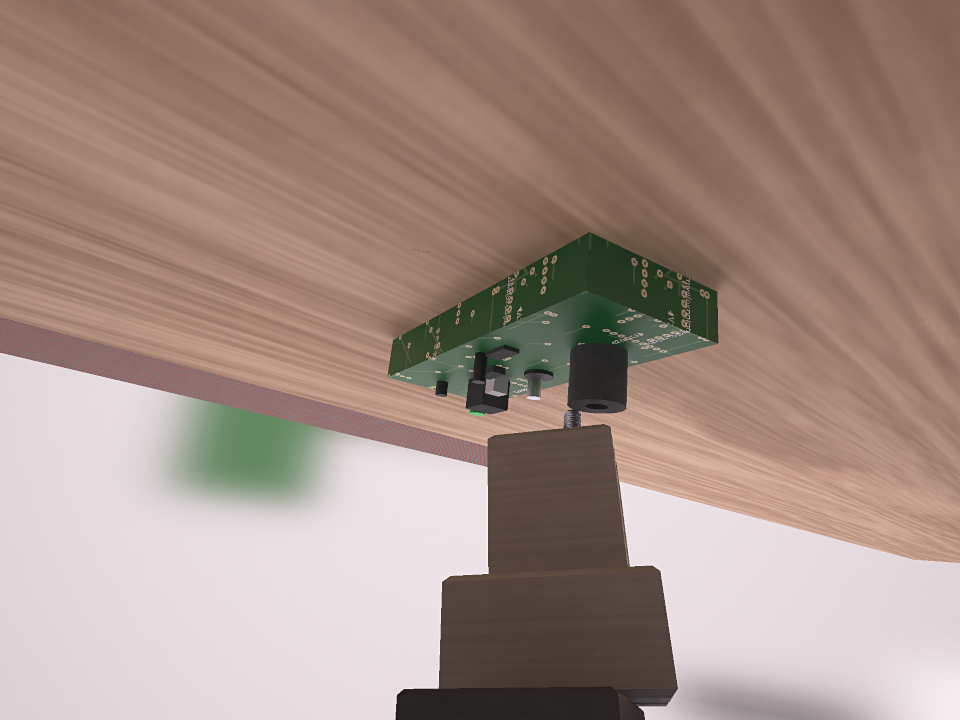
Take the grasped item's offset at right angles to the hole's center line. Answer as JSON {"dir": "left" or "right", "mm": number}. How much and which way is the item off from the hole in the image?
{"dir": "left", "mm": 5.2}

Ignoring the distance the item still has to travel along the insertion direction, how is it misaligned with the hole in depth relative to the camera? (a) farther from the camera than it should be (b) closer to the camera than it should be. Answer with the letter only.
a

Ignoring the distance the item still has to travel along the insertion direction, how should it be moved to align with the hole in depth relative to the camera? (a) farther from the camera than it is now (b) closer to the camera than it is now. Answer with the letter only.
b

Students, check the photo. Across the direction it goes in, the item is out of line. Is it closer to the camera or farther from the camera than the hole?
Farther

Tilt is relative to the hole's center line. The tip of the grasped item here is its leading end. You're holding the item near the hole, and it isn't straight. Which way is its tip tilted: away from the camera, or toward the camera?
away
